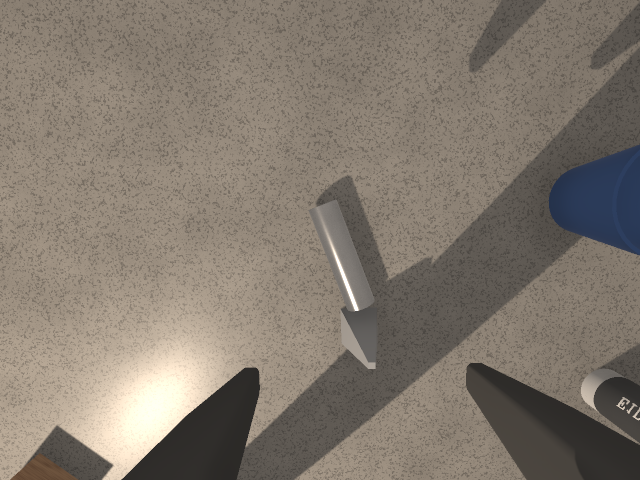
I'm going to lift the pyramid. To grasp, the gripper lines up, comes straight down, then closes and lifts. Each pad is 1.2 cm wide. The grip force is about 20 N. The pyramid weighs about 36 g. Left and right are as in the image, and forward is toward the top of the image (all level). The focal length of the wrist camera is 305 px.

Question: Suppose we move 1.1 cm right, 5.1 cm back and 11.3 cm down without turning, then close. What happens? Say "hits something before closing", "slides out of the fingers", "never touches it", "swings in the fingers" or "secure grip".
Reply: secure grip
